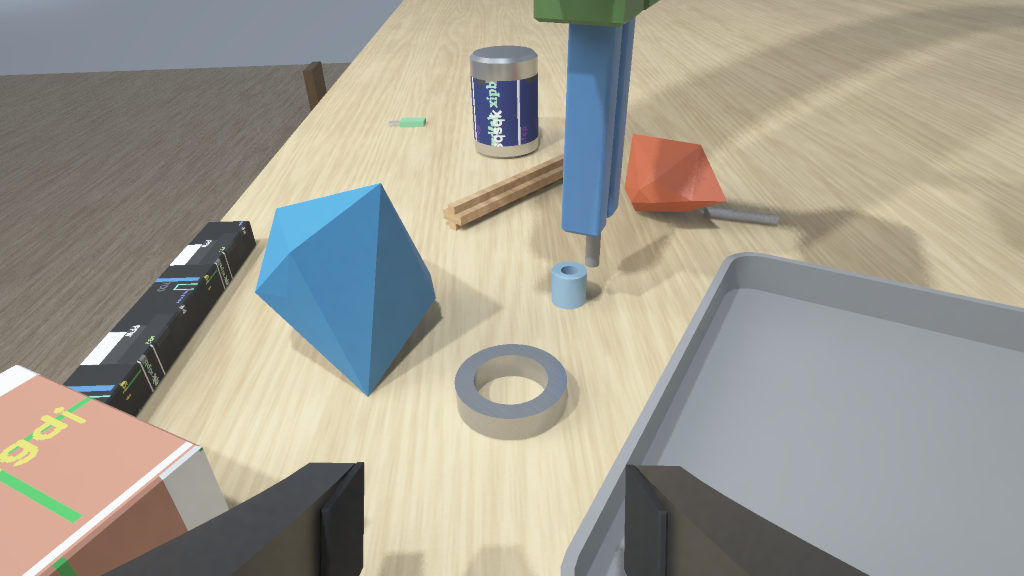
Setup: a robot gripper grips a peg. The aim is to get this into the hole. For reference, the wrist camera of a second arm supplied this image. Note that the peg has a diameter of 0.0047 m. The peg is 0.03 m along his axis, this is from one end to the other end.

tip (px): (592, 263)
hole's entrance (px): (569, 270)
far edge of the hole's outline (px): (569, 266)
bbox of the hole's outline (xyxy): [560, 266, 577, 274]
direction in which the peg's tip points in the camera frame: [0.02, 0.83, 0.55]
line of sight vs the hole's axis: 59 degrees
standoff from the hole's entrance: 4 mm
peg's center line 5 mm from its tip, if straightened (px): (592, 250)
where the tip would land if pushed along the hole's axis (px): (591, 275)

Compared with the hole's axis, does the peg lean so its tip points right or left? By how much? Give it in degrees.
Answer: 0 degrees

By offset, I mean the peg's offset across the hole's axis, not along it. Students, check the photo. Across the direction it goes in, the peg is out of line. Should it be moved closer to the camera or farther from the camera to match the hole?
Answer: Farther

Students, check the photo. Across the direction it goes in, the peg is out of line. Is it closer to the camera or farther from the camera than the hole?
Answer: Closer

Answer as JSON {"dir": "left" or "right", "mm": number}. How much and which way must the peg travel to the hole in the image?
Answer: {"dir": "left", "mm": 7}

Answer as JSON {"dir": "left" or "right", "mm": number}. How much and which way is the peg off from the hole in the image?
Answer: {"dir": "right", "mm": 7}
